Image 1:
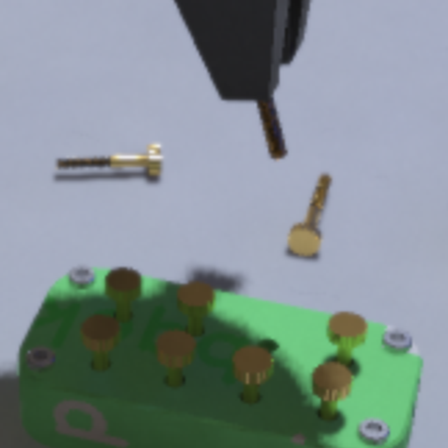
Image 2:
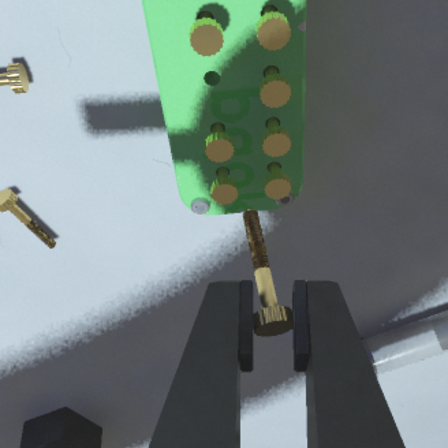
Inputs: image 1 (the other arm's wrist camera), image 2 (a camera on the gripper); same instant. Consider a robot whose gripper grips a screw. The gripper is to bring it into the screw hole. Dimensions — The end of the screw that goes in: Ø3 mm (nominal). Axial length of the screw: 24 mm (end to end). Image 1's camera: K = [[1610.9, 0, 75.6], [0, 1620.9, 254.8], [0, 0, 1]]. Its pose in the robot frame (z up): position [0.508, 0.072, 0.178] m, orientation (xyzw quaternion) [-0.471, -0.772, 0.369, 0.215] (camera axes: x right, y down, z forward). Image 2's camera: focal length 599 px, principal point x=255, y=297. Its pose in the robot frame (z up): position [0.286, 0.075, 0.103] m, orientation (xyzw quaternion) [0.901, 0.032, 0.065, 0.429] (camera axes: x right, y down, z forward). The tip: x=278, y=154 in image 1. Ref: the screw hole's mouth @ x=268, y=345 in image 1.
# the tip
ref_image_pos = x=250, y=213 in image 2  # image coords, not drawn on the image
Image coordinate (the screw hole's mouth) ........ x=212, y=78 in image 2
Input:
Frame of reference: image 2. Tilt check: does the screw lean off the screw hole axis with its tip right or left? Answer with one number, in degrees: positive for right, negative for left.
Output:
-4.7
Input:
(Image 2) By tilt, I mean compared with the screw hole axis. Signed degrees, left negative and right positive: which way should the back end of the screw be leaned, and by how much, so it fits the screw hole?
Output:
-4.7°
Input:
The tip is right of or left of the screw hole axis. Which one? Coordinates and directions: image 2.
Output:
Right
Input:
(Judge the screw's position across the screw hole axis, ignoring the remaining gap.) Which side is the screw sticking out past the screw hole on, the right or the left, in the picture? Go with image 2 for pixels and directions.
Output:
right
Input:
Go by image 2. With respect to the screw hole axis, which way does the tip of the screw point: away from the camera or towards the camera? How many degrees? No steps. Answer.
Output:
Towards, 14.3 degrees
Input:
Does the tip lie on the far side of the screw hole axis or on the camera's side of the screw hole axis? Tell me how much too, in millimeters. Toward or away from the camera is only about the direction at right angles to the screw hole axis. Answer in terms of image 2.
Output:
0.0 mm
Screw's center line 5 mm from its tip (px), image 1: x=272, y=130
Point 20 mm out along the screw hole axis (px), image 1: x=274, y=262
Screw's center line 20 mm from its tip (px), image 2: x=270, y=309
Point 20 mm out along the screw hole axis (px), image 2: x=216, y=129
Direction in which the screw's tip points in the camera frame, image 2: [-0.18, -0.89, 0.41]
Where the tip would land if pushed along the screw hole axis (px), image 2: x=233, y=76
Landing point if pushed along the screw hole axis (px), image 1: x=262, y=363
